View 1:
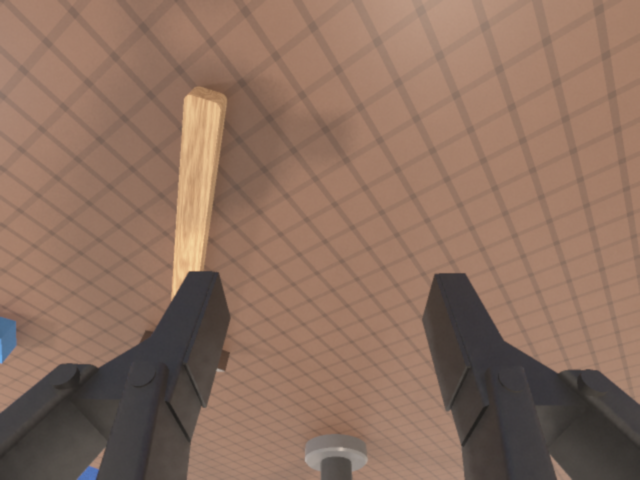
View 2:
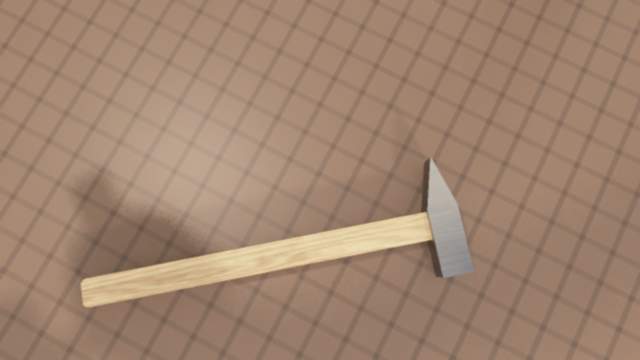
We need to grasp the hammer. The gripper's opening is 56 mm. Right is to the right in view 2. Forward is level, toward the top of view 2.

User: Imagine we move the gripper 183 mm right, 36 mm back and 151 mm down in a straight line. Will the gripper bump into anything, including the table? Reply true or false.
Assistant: true
